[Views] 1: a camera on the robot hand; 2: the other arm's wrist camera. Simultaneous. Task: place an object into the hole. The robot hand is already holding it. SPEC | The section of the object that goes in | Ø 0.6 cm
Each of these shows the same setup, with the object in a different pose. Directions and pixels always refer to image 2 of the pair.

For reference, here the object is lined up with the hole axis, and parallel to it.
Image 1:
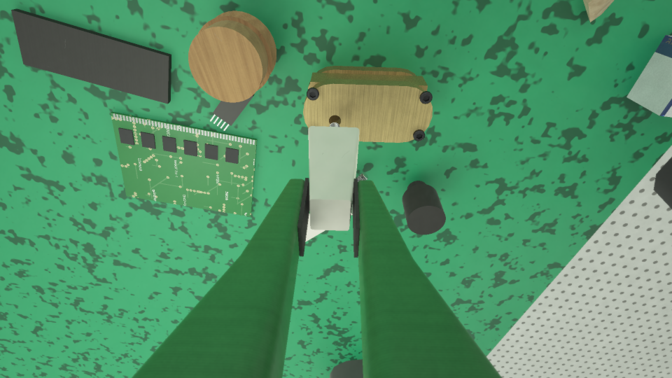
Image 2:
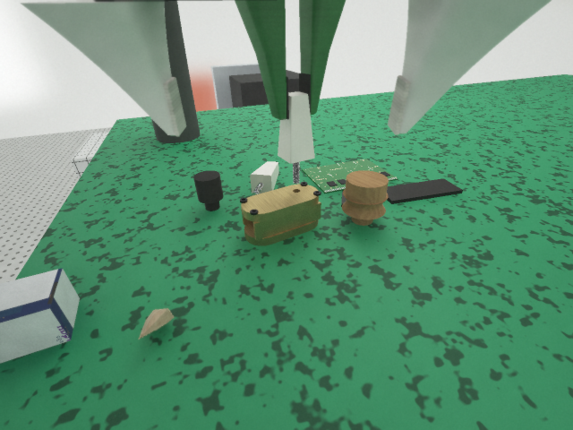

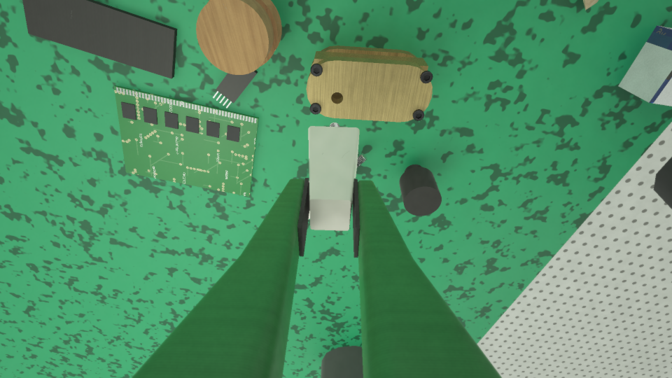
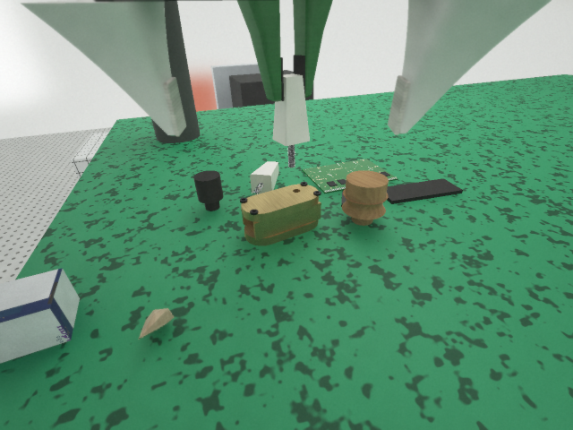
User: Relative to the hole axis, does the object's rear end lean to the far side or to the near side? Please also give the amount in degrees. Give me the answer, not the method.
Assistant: 0 degrees
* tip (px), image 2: (291, 166)
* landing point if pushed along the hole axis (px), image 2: (292, 187)

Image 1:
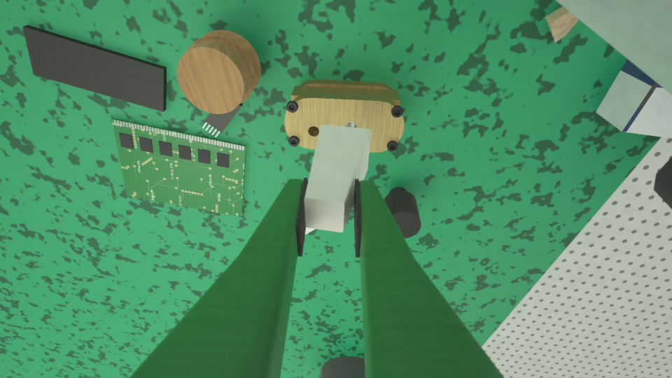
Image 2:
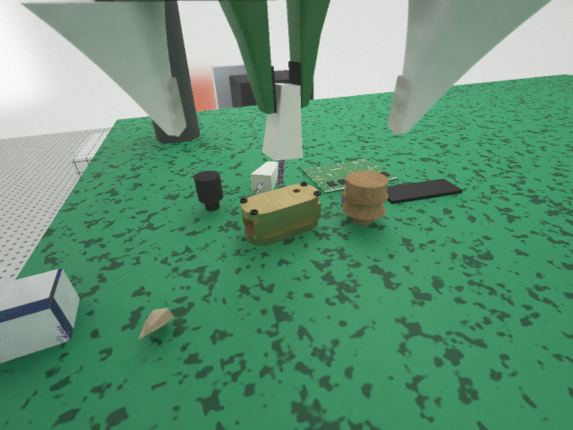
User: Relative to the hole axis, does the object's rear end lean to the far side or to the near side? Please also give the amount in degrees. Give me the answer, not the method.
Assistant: 4 degrees to the far side
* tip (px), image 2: (280, 184)
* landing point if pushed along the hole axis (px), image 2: (281, 203)
